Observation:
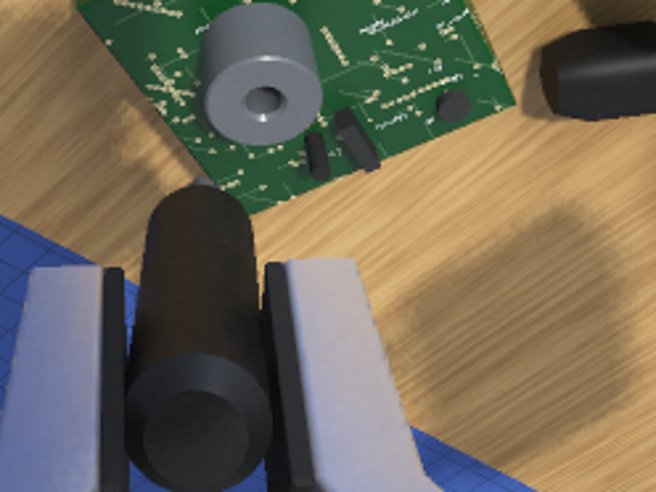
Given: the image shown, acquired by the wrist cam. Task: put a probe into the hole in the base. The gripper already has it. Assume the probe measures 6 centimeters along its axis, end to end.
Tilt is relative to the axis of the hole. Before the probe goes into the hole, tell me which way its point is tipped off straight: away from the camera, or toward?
Away

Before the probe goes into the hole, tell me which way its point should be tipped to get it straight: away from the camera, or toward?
Toward

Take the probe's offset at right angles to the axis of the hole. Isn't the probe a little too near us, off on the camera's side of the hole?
Yes

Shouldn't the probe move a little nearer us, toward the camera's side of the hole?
No

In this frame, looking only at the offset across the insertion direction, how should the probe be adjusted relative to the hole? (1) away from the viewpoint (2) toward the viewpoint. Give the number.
1

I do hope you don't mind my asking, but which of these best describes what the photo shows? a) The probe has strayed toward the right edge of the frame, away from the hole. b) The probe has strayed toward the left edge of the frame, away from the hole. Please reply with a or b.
b

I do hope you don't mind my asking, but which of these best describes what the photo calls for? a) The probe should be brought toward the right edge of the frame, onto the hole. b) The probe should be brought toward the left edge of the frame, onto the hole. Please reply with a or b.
a
